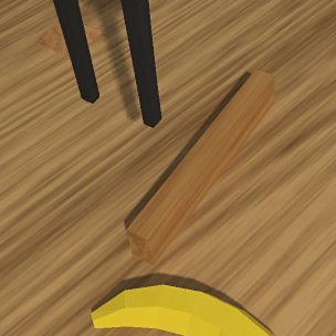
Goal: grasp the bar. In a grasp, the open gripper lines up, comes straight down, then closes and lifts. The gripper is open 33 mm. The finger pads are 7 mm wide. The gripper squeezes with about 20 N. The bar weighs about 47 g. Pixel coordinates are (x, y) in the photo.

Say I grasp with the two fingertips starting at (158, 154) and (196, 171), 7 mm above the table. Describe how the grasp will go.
A finger hits the bar on the way in.
